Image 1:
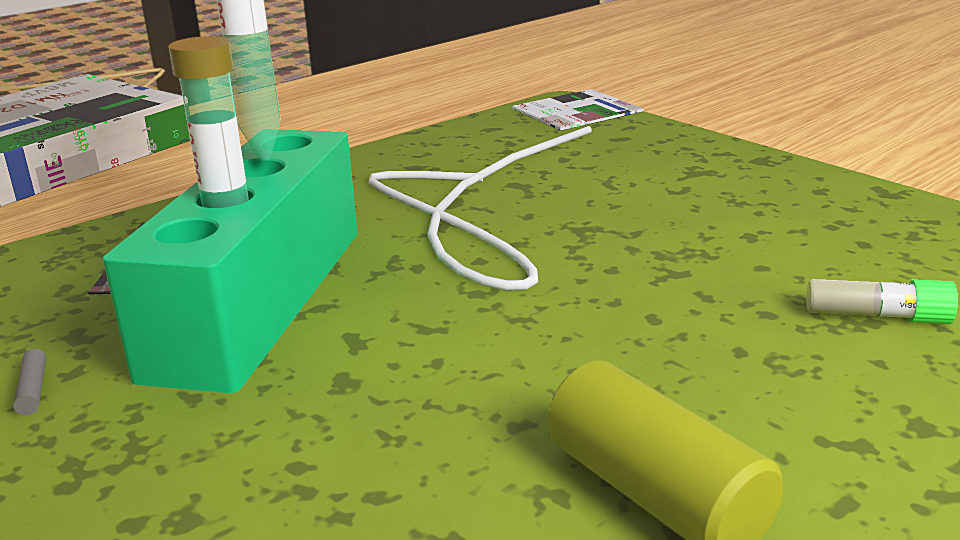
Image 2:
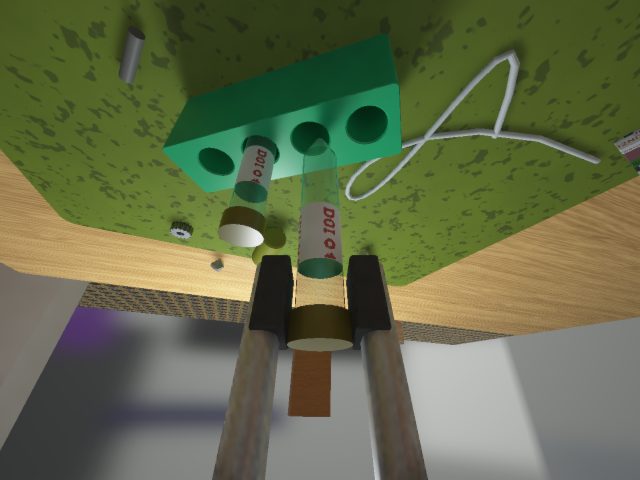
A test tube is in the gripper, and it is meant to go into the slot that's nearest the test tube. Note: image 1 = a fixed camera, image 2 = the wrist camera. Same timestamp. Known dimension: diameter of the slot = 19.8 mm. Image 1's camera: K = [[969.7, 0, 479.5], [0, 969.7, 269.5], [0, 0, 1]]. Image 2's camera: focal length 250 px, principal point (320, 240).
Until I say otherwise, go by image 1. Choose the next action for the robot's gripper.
Swing the test tube's back end 4° towards the camera, pivoting on its tip. Move the test tube 0.32 cm left and 0.38 cm towards the camera. Then guide it straight in.
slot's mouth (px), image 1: (257, 167)
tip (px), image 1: (264, 159)
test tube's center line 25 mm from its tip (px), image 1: (254, 94)
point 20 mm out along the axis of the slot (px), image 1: (250, 116)
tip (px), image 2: (320, 141)
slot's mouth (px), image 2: (310, 139)
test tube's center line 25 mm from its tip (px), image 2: (320, 175)
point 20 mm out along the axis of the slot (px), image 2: (308, 167)
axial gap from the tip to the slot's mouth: 0.16 cm
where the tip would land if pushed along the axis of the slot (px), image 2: (320, 139)
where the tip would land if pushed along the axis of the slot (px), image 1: (265, 163)
